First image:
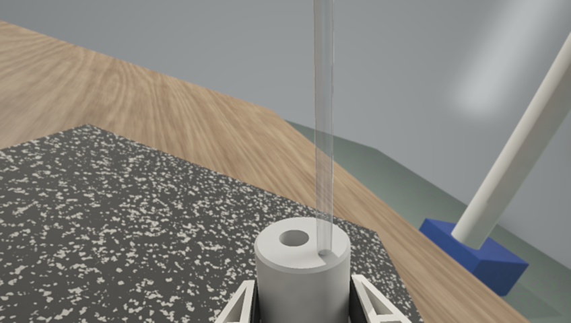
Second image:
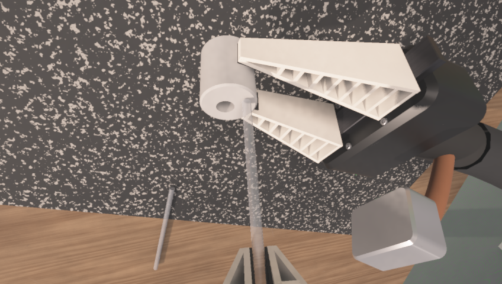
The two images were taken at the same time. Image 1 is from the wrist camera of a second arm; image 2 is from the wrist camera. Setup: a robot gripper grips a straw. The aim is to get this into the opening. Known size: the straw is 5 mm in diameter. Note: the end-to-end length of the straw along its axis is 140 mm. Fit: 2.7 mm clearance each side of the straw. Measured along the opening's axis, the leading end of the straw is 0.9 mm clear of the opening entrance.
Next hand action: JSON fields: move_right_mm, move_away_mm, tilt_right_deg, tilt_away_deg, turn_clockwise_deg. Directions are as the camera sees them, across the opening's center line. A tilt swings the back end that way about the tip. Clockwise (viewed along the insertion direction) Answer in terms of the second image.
{"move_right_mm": -11.9, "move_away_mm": 4.7, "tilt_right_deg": 0, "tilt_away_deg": 0, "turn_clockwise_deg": 0}
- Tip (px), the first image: (324, 249)
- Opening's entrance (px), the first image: (294, 237)
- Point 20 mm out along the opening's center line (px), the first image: (291, 183)
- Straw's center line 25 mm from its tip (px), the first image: (324, 175)
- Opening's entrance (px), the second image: (225, 106)
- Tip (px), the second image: (246, 101)
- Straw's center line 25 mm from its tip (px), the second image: (249, 140)
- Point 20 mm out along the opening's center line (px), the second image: (226, 136)
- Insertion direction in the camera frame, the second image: [-0.07, -0.86, 0.50]
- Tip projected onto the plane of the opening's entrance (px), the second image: (246, 100)
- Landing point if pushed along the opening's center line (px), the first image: (324, 252)

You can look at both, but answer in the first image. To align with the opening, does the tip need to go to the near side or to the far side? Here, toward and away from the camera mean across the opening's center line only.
Far side
